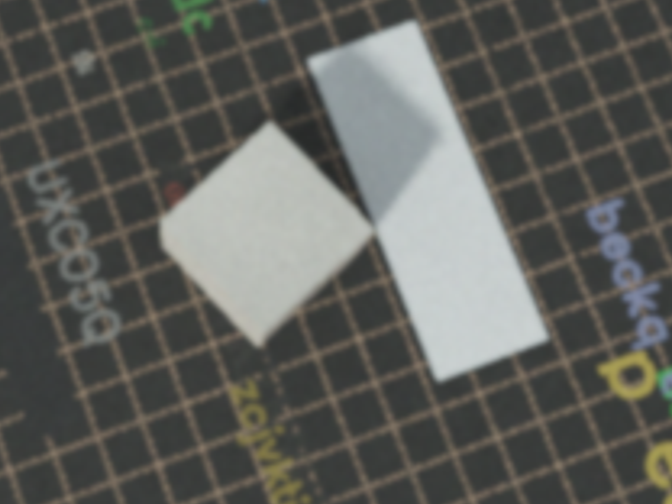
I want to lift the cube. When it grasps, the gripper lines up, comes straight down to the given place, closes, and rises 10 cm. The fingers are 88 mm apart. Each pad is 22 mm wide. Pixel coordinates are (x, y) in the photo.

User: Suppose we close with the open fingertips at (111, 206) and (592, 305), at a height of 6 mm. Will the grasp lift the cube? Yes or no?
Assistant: Yes
